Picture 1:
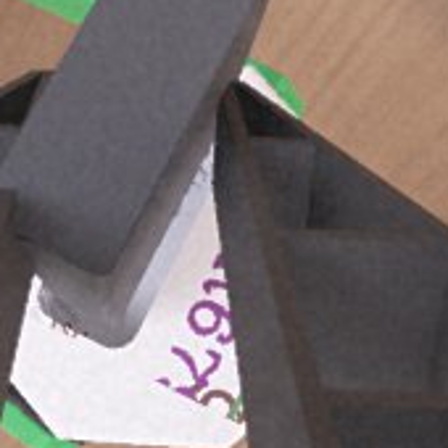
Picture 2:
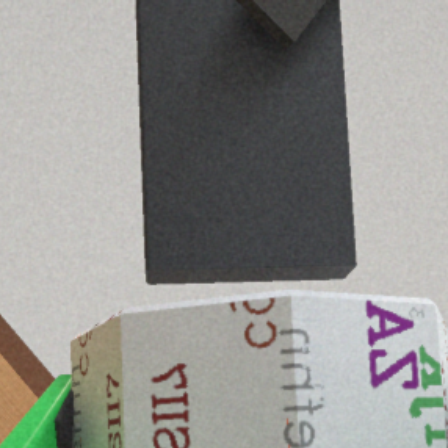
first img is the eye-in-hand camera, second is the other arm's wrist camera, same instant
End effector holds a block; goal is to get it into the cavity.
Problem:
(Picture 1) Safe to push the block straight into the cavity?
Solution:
Yes. It's lined up and straight, so guide it straight in.
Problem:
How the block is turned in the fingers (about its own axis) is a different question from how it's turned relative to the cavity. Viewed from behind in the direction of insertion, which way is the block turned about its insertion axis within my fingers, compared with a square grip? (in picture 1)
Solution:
Clockwise
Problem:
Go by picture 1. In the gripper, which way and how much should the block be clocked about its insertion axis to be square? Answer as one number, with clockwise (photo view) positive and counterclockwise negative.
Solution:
-25.2°
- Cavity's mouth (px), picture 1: [138, 214]
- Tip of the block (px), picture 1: [139, 205]
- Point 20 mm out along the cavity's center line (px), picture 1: [140, 196]
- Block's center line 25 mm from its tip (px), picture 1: [141, 178]
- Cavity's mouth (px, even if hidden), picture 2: [252, 324]
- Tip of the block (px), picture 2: [249, 275]
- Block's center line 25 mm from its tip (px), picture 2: [243, 161]
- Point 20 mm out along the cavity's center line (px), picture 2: [247, 232]
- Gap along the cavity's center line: 10.6 mm
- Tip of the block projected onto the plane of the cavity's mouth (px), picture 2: [252, 324]
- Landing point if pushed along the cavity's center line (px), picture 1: [138, 214]
